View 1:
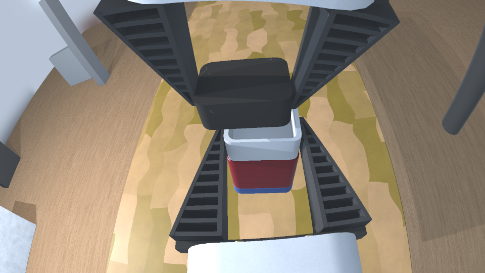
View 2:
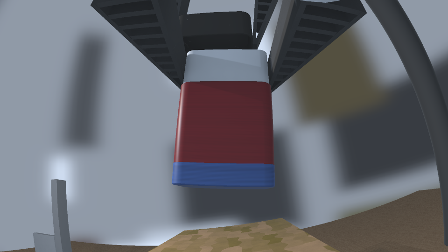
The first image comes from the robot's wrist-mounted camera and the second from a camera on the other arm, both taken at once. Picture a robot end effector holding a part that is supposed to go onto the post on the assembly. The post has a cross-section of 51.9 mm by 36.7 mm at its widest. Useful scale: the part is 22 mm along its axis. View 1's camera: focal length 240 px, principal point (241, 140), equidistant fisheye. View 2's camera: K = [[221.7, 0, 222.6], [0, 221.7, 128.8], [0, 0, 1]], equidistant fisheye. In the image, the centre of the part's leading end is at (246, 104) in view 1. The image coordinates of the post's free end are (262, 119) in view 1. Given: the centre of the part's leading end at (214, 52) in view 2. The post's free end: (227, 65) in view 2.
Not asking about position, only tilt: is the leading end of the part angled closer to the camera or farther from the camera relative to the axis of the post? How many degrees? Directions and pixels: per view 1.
0°
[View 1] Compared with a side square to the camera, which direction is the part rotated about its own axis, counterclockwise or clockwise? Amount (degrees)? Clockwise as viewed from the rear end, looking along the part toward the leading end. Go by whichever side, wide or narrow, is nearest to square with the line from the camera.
Clockwise, 7°
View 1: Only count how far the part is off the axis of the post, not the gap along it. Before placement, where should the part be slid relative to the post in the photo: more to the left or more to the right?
It should be slid more to the right.
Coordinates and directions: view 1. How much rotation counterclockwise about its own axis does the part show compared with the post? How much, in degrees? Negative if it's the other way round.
0
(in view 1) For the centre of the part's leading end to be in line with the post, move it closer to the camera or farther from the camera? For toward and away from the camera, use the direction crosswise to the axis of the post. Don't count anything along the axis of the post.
Closer
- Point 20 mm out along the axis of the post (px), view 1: (261, 99)
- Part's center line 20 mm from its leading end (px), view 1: (243, 81)
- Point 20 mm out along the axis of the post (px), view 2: (227, 43)
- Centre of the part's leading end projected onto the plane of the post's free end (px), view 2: (213, 67)
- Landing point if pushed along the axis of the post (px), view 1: (247, 117)
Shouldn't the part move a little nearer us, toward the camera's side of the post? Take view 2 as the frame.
Yes
